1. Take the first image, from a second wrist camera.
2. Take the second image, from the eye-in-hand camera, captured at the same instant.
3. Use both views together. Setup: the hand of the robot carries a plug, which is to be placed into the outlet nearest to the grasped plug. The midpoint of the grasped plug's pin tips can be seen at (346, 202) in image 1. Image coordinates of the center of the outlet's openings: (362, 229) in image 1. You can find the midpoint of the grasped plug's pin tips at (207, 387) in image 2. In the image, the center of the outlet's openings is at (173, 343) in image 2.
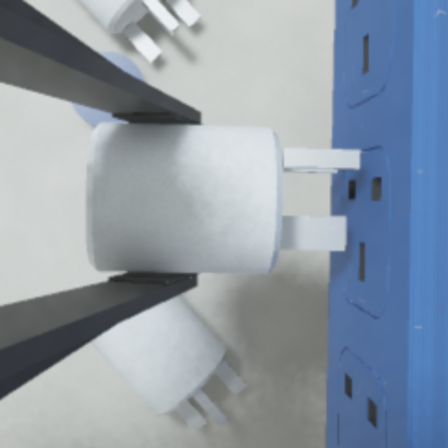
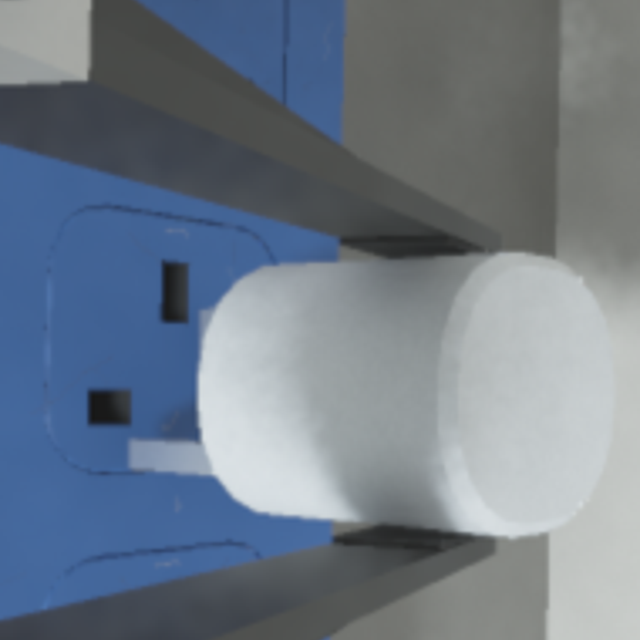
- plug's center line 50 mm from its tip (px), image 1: (137, 197)
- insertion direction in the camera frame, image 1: [1.00, 0.02, 0.06]
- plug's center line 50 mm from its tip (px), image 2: (478, 393)
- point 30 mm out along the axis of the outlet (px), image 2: (323, 342)
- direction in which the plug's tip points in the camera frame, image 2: [-0.83, -0.01, 0.56]
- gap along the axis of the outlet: 0.0031 m
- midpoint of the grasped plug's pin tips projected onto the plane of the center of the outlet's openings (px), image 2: (192, 387)
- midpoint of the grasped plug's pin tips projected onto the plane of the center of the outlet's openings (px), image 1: (358, 202)
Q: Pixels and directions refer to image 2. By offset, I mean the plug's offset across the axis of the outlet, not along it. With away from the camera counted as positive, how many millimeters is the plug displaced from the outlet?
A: 3.7 mm
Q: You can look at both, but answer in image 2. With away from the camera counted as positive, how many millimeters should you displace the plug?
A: -3.7 mm
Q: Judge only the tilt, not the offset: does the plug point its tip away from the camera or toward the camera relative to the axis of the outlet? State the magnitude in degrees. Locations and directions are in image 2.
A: 0.0°
